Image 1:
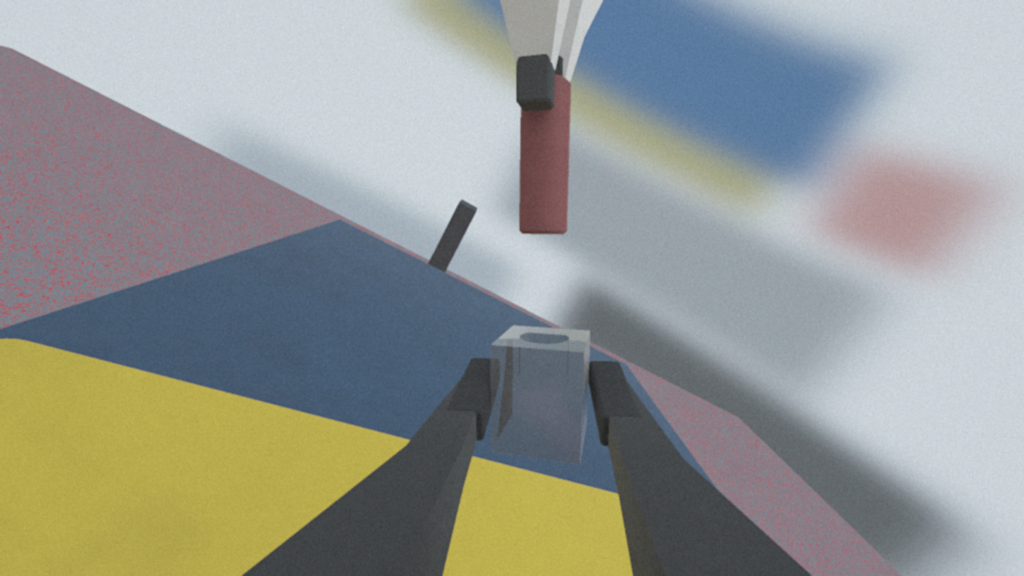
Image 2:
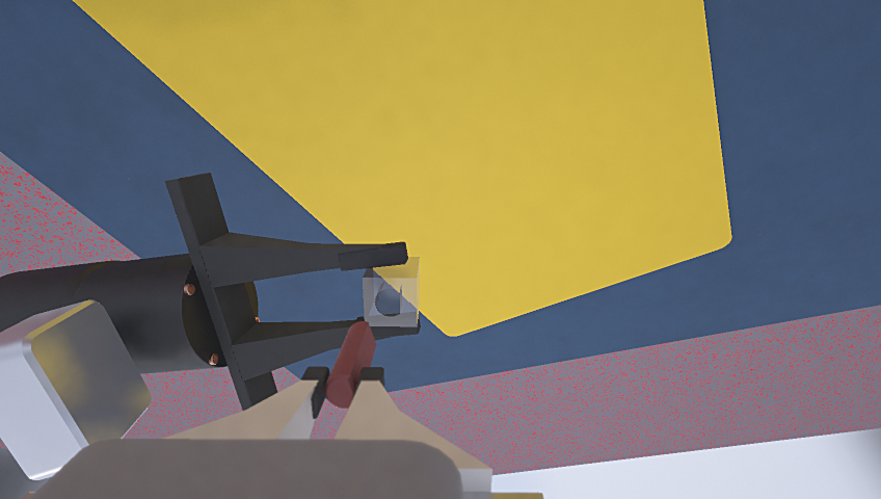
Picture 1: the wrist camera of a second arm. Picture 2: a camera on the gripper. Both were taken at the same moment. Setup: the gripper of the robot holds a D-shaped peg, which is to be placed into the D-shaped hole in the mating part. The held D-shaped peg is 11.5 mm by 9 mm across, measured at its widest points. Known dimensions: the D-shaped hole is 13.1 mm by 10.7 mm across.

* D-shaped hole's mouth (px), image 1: [544, 337]
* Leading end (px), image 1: [542, 234]
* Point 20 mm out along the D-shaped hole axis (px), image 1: [545, 261]
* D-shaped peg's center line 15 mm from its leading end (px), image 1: [544, 169]
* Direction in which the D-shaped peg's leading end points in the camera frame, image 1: [-0.01, 0.99, 0.14]
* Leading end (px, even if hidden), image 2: [364, 334]
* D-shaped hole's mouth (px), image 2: [390, 302]
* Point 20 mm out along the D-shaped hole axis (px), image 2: [384, 325]
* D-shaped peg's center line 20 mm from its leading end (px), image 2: [353, 365]
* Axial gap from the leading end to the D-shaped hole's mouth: 27 mm
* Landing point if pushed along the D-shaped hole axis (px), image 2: [374, 303]
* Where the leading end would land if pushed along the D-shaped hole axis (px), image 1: [540, 343]
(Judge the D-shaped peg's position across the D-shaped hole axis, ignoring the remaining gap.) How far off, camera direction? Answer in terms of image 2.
2 mm too far from the camera.
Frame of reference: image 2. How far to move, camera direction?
2 mm toward the camera.
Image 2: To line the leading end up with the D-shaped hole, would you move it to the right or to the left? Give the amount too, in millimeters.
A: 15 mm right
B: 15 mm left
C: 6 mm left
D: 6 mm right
D
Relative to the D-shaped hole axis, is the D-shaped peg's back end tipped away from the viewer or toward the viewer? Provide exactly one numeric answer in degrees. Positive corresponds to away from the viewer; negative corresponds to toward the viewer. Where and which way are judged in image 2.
0
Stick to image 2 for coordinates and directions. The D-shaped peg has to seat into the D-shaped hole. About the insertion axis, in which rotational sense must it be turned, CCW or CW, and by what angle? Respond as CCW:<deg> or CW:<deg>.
CW:16
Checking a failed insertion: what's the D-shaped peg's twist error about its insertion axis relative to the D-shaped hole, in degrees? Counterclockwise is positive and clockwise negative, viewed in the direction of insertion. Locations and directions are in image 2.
16°
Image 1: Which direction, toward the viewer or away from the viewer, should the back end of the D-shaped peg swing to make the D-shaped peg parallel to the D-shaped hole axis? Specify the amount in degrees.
0 degrees
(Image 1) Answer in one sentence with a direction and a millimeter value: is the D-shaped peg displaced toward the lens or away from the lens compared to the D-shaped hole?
It is displaced 6 mm toward the lens.
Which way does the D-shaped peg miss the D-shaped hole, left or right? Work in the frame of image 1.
left
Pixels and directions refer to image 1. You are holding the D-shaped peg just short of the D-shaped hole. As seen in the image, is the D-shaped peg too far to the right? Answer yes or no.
No
